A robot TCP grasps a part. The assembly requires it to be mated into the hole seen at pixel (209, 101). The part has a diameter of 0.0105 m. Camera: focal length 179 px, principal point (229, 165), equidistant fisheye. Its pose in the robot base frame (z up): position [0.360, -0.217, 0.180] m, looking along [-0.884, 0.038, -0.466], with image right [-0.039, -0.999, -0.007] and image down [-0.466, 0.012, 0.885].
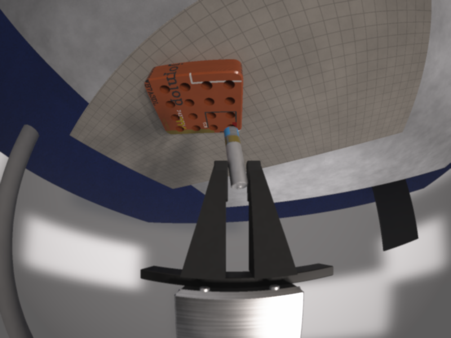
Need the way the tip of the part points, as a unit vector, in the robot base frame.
[-0.04, 0.12, -0.99]

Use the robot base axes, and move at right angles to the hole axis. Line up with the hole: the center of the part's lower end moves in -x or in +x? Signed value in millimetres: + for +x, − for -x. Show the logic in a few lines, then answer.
Move right ≈ -20.2 mm, along [-0.13, -0.99, 0.00]
Move away from the camera ≈ 26.6 mm, along [-0.99, 0.13, 0.00]
x: -20.2 × -0.13 + 26.6 × -0.99 = -23.7 mm
Answer: -23.7

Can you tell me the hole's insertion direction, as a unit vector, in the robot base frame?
[0.00, 0.00, -1.00]

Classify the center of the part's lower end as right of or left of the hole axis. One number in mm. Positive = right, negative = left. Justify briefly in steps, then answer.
Tip at (230, 130), hole at (209, 101)
Gap along the axis ≈ 59.6 mm
Pushed straight in, it lands at (230, 82)
Its miss has a component of 20.3 px right
Scale that way ≈ 1.01 px/mm
Offset = 20.3 / 1.01 = 20.1 mm
Answer: 20.1

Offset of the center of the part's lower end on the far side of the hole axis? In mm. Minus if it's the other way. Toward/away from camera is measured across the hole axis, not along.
-26.6

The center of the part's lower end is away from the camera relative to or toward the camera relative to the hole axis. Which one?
Toward

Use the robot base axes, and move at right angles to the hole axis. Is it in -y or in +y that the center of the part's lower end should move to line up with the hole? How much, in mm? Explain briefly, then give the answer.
Move right ≈ -20.2 mm, along [-0.13, -0.99, 0.00]
Move away from the camera ≈ 26.6 mm, along [-0.99, 0.13, 0.00]
y: -20.2 × -0.99 + 26.6 × 0.13 = 23.5 mm
Answer: +y, 23.5 mm

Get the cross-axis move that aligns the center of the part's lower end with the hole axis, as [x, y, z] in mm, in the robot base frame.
[-23.7, 23.6, 0.0]

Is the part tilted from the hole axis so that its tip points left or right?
Left

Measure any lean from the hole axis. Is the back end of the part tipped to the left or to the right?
right

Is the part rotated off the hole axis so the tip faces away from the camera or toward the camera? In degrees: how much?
Away, 3°

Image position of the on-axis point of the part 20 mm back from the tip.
(234, 153)

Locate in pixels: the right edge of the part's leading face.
(237, 130)

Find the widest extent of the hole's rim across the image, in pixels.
11 px

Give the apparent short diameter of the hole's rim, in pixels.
8 px

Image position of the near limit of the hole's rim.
(209, 97)

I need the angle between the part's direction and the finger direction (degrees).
10°

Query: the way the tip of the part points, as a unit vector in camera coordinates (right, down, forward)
[-0.12, -0.86, 0.50]

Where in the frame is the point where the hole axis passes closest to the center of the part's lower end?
(203, 149)
